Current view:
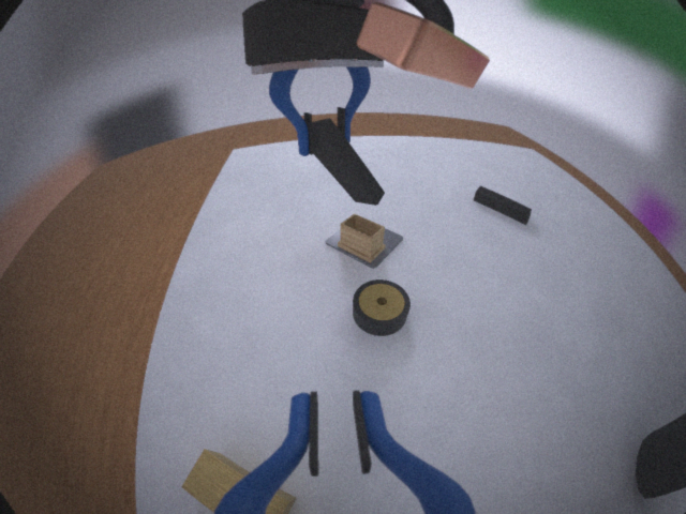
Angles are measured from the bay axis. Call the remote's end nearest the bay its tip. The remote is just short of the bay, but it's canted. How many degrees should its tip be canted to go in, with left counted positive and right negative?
+31°

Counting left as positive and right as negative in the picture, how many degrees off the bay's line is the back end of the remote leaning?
31°

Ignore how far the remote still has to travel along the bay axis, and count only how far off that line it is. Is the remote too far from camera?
Yes

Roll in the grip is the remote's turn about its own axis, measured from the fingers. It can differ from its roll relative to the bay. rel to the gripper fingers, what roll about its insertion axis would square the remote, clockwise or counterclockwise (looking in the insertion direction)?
clockwise

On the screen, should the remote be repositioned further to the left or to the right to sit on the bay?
It should be repositioned further to the left.

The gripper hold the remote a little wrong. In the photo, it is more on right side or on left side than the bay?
Right side

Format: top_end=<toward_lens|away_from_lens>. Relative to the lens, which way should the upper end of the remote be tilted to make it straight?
top_end=away_from_lens
